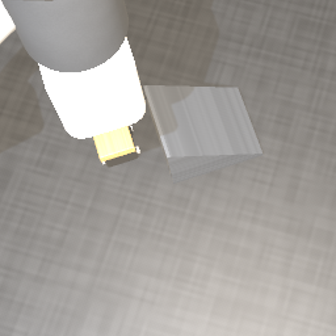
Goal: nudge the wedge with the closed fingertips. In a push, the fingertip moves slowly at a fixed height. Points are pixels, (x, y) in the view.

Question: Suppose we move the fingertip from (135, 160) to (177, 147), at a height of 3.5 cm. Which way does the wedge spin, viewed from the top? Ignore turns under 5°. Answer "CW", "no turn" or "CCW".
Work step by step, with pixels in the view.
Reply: In the view, it goes mostly right.
The center of mass is at (192, 130). Projected to the push's height, it's at (190, 117).
The push's line passes below the center of mass.
Pushing right, below the center of mass, turns it counterclockwise.
Answer: CCW
